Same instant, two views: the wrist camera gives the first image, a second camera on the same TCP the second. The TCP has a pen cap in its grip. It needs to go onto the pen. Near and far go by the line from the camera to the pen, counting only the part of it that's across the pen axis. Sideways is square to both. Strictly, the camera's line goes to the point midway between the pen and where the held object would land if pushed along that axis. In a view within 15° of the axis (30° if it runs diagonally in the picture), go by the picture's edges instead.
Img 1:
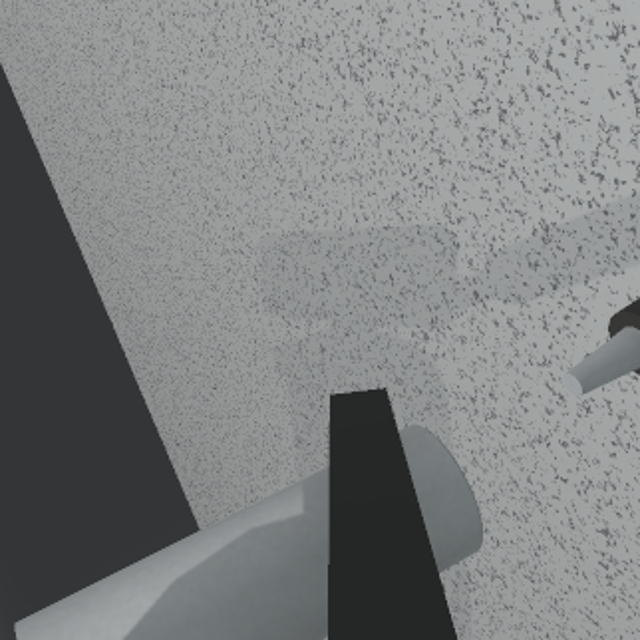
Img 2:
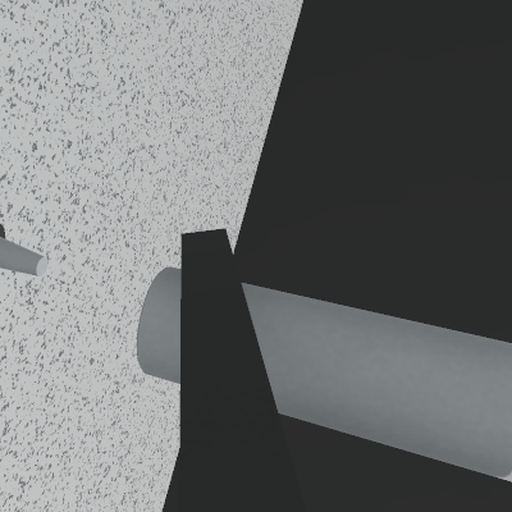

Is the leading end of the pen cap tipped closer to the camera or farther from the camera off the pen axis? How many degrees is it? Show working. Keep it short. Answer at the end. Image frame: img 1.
If it were straight, the pen cap would be seen about 67° from end-on
It's seen about 70° from end-on
Its tail end leans 70 - 67 = 3° farther from the camera, so its leading end points closer to the camera
=> closer, 3 deg
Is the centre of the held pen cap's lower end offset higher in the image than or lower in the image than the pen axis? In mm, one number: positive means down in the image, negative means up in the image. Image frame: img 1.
1.8
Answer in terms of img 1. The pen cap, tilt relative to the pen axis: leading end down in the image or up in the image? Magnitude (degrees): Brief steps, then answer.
Leading end at [444, 486]
20 mm back along its center line: [261, 583]
If it were straight, that would be at [269, 595]
The difference has a component of 14.3 px up in the image
At about 11.9 px/mm, that's 14.3 / 11.9 = 1.2 mm
Its tail end leans asin(1.2 / 20) = 3° that way, so its leading end points down in the image
=> down, 3 deg
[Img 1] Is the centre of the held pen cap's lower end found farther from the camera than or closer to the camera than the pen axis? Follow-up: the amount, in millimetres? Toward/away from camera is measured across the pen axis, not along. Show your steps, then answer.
Img 1: leading end at [444, 486], pen at [572, 384]
Img 2: leading end at [157, 319], pen at [42, 266]
Let g be the gap along the axis, d the offset away from img 1's camera, and s the offset downward in img 1
s ≈ 1.8 mm
In img 1 it looks 15.8 mm out along the axis: 0.85 g + 0.53 d - 0.01 s = 15.8
In img 2 it looks 1.6 mm across the axis (down is positive): -0.95 d + 0.3 s = 1.6
Solving: g = 19.3 mm, d = -1.1 mm
=> closer, 1.1 mm
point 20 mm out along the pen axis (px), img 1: [425, 475]
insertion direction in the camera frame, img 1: [0.85, -0.36, 0.39]
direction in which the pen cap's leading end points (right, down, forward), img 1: [0.89, -0.33, 0.33]
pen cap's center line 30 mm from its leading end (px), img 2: [411, 384]
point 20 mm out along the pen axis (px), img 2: [169, 308]
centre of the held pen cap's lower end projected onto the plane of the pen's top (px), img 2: [33, 276]
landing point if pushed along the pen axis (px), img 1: [587, 396]
